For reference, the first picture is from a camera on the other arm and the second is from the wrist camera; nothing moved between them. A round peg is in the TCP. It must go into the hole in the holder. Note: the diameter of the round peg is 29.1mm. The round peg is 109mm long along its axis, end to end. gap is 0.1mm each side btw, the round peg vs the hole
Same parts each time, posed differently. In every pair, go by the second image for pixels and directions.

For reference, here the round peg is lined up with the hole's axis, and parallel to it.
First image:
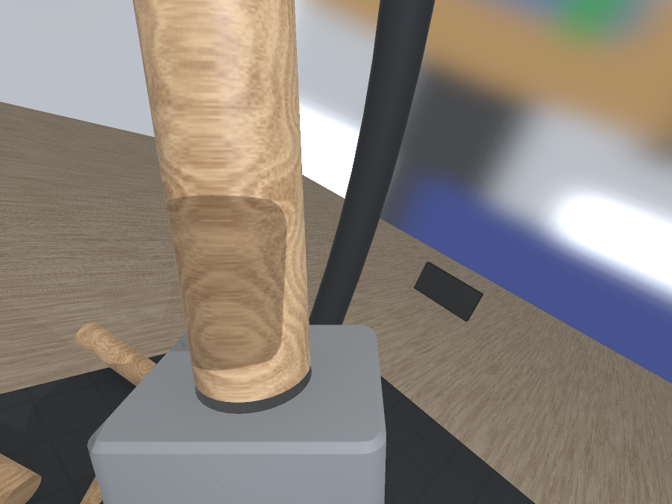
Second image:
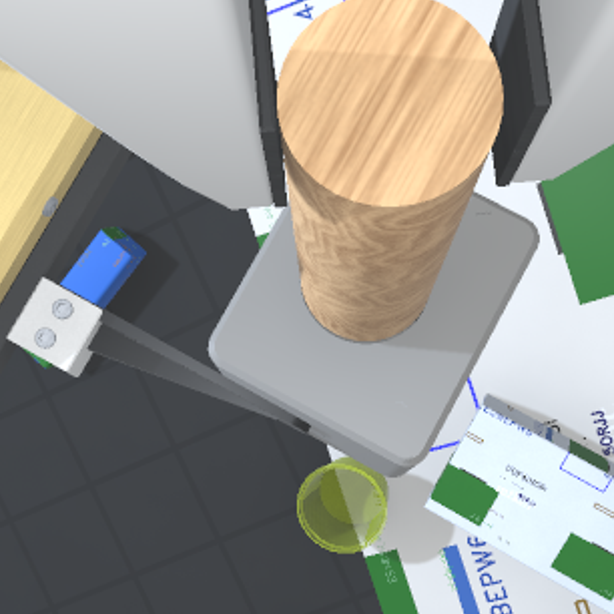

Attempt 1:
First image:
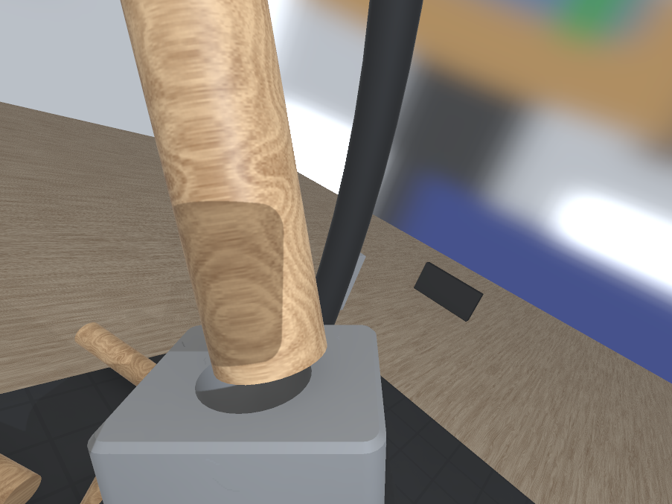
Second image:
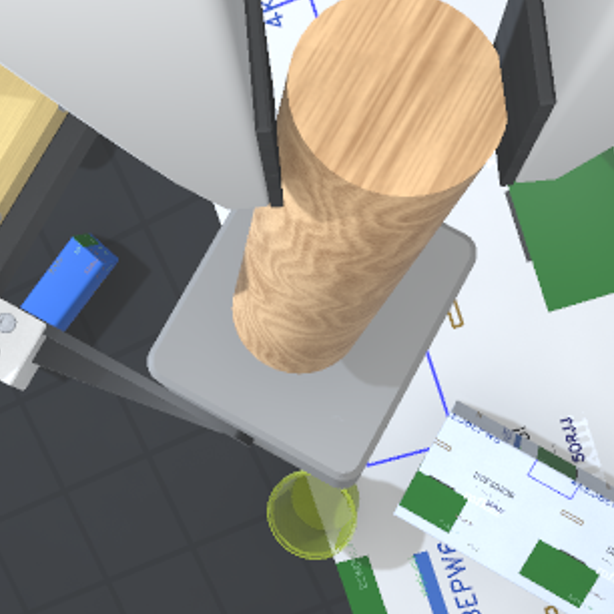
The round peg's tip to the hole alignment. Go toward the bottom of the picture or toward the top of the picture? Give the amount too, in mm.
up, 4.4 mm
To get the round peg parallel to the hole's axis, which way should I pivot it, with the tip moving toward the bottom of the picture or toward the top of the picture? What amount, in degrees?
up, 4°
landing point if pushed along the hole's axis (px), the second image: x=298, y=313
